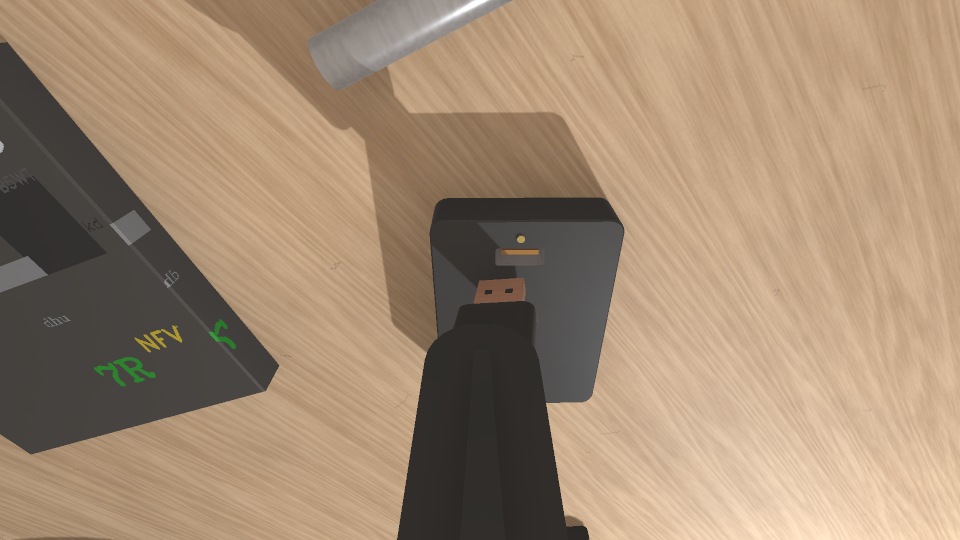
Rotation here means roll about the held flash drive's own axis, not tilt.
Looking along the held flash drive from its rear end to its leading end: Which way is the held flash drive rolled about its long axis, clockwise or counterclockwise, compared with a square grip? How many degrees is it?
Counterclockwise, 10.1°
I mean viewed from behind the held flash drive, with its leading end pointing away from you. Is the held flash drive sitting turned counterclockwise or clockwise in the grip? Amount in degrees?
Counterclockwise, 10.1°
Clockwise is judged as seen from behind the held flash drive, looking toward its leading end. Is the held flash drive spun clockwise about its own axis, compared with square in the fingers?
No
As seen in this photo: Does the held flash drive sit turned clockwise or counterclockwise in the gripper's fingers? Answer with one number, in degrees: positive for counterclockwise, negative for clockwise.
10.1
